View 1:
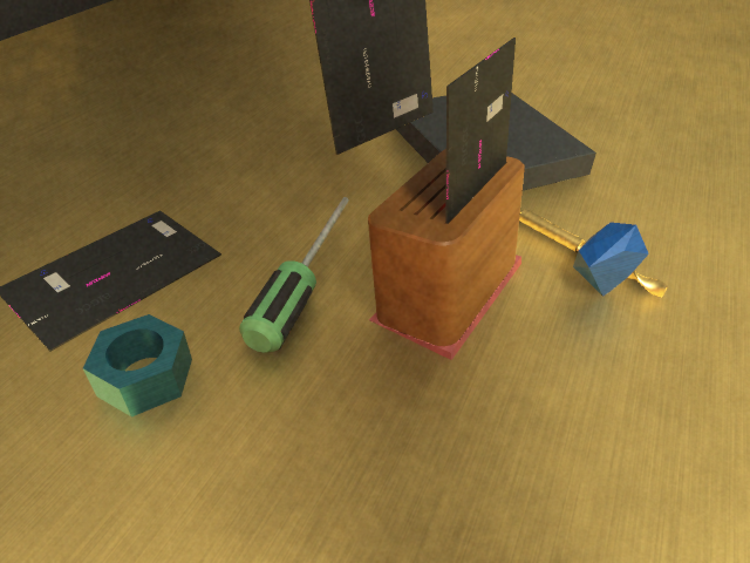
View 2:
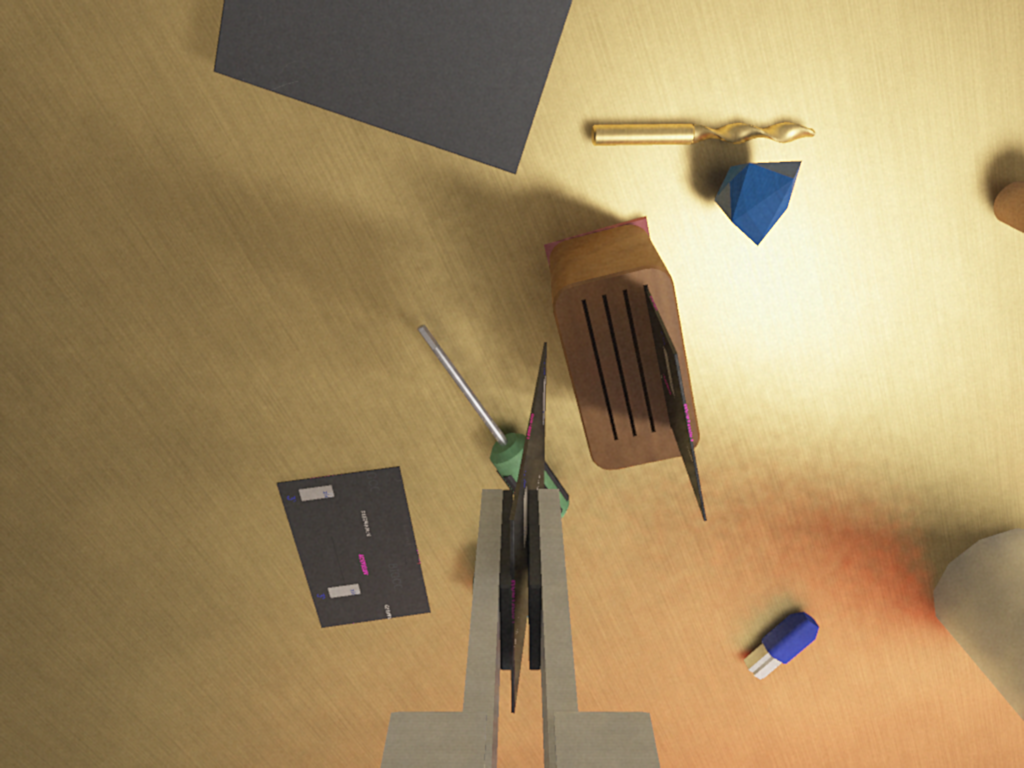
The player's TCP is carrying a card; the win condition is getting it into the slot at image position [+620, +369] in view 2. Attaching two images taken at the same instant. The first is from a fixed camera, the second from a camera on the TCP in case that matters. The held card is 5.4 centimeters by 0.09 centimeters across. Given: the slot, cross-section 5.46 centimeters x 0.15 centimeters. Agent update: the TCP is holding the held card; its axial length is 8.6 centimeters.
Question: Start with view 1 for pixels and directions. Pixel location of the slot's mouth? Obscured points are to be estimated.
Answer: [448, 183]
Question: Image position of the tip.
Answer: [387, 132]
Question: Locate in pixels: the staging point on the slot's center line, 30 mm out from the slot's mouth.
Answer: [449, 113]
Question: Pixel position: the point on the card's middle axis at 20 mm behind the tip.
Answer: [381, 83]
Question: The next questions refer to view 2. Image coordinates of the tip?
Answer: [544, 419]
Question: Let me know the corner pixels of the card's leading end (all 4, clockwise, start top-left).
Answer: [544, 345], [547, 346], [544, 485], [541, 485]
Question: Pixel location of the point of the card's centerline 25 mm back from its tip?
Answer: [537, 462]
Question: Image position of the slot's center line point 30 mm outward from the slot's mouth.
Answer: [631, 413]
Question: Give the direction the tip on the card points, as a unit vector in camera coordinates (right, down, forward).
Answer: [0.11, -0.44, 0.89]
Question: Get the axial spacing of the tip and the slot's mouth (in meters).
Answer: 0.0183
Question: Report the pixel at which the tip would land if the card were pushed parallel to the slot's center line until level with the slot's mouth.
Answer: [543, 392]
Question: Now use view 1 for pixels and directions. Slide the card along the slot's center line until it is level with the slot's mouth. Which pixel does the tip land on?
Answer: [389, 172]
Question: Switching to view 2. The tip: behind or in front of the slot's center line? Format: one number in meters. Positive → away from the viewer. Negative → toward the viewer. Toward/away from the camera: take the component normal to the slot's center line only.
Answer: 0.0050
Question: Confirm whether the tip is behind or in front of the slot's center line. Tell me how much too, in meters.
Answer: 0.0050 m behind
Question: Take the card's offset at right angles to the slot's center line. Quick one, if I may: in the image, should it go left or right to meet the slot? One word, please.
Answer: right
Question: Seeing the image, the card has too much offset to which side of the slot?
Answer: The left
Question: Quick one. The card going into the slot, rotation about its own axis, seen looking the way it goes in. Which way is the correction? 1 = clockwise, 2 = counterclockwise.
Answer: 2
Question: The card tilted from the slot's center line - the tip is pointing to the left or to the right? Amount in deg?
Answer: 5 degrees right
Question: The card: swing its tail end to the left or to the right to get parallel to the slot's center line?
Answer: Right
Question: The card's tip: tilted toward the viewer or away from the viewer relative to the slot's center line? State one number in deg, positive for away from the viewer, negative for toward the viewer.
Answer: 1
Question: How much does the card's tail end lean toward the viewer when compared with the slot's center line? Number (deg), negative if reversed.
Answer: 1
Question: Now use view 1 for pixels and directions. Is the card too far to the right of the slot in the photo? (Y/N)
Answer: N
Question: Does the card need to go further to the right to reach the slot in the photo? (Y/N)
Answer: Y
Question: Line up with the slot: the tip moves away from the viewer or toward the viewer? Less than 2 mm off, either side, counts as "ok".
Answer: Toward
